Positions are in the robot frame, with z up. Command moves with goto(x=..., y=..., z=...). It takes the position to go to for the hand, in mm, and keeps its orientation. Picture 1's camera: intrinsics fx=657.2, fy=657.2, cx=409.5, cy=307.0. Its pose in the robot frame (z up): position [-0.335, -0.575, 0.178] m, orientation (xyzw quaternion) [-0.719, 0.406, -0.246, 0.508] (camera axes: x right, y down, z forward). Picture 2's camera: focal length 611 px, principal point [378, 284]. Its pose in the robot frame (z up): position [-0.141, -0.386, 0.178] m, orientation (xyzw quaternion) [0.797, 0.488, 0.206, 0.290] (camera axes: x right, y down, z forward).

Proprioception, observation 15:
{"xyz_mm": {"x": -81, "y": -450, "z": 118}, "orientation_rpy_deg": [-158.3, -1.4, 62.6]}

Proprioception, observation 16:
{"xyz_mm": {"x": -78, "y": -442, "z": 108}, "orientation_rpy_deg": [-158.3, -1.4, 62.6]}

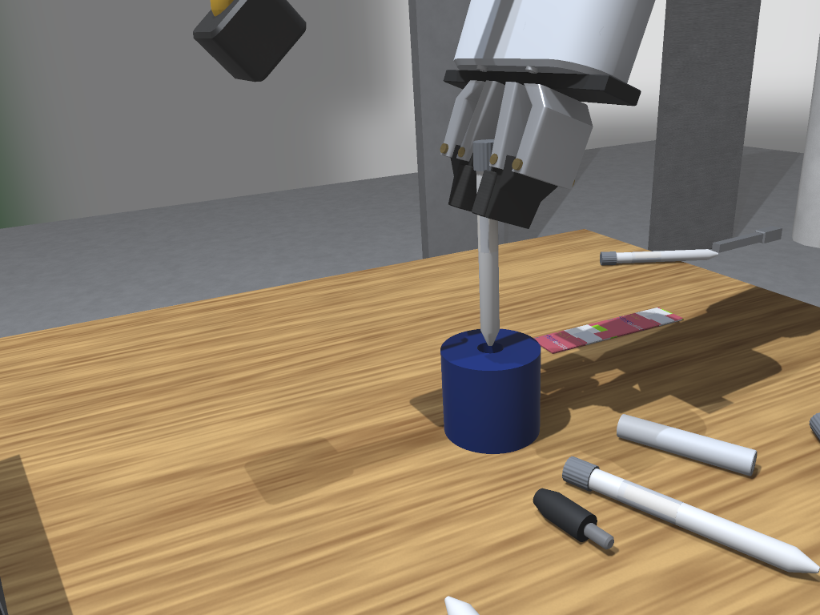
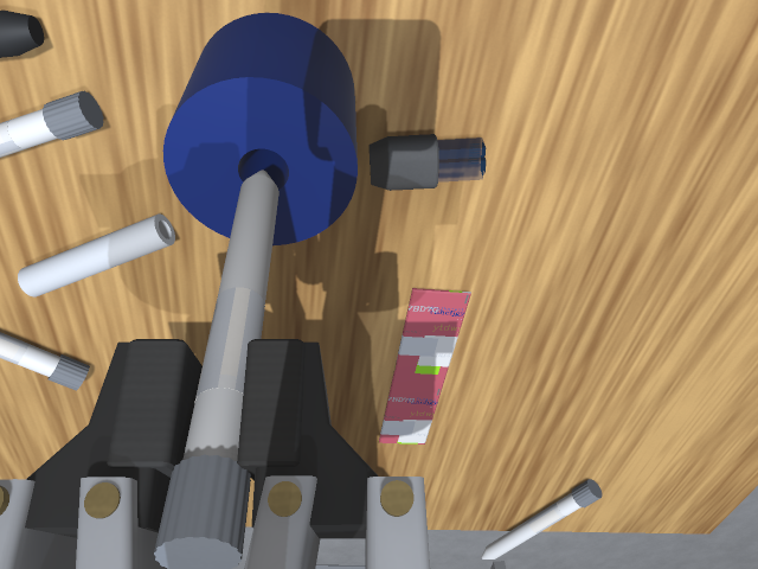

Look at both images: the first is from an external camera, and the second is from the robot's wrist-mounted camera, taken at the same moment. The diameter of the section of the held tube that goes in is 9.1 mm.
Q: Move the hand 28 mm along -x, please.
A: goto(x=-106, y=-442, z=108)
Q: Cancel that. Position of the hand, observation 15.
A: {"x": -81, "y": -450, "z": 118}
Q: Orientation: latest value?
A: [-158.3, -1.4, 62.6]
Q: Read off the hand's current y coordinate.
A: -442
